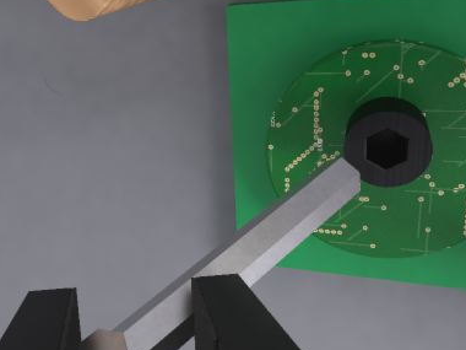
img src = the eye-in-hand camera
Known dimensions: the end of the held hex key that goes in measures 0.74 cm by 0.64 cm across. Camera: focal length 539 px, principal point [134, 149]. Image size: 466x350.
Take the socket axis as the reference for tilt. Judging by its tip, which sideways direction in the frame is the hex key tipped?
Right
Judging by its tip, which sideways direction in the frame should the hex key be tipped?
Left
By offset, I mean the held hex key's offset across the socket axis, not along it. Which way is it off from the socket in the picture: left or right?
Left
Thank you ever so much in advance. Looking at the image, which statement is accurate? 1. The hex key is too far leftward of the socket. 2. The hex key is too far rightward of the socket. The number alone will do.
1
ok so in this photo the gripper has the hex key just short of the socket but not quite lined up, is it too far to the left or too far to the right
too far to the left
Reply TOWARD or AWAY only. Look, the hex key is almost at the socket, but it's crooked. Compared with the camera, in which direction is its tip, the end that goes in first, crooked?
TOWARD
